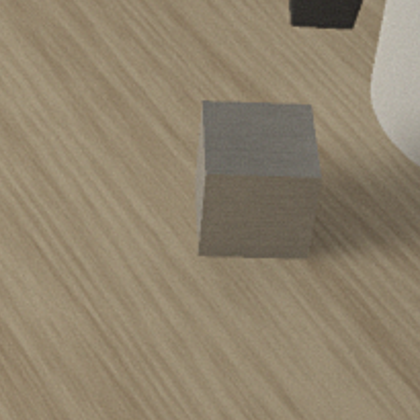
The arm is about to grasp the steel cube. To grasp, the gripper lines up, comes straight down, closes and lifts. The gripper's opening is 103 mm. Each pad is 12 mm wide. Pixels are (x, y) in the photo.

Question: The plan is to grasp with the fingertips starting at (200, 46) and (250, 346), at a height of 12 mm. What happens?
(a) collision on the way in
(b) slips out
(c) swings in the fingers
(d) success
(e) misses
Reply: d
